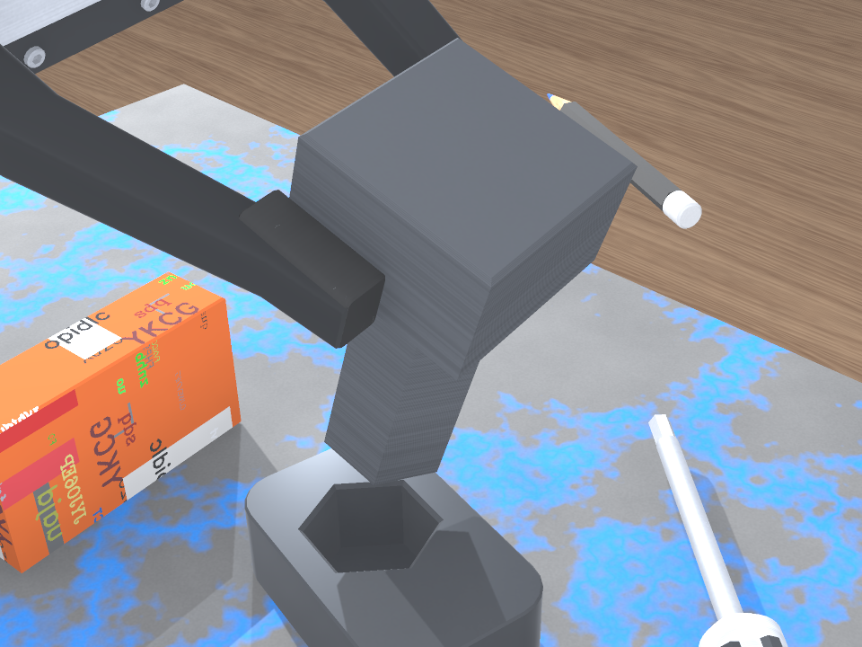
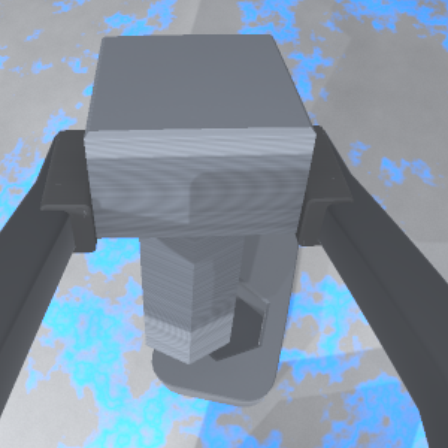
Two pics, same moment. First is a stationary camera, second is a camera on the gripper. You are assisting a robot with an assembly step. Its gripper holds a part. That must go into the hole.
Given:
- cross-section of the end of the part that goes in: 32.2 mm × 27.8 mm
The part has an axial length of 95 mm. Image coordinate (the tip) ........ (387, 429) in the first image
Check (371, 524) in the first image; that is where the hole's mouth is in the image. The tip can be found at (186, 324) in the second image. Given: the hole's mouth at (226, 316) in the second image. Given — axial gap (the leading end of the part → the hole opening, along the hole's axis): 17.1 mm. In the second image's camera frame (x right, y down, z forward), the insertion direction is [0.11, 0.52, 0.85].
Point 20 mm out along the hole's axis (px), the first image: (367, 461)
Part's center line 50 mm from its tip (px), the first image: (426, 302)
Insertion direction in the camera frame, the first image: [0.01, 0.82, 0.57]
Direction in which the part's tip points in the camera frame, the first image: [-0.19, 0.60, 0.77]
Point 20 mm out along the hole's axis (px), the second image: (226, 301)
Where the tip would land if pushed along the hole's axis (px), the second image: (189, 335)
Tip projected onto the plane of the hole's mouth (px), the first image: (389, 482)
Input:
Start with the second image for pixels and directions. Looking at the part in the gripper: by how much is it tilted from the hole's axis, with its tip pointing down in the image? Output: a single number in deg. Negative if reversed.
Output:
20
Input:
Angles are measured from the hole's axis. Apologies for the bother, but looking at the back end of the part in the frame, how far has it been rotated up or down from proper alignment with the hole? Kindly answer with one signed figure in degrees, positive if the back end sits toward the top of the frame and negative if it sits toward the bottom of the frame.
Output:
+20°
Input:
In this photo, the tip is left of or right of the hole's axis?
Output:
Left
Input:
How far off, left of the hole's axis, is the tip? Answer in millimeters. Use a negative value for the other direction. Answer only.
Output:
14
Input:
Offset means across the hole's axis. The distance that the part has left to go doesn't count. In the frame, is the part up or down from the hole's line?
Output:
It's down from the line in the frame.
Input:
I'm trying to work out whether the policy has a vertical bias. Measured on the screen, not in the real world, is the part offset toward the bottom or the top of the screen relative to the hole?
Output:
Bottom
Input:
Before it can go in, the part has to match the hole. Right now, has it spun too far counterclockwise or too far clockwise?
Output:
counterclockwise
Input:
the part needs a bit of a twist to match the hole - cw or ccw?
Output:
cw
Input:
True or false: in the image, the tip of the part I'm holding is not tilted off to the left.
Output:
False
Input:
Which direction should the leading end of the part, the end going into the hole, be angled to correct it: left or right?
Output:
right
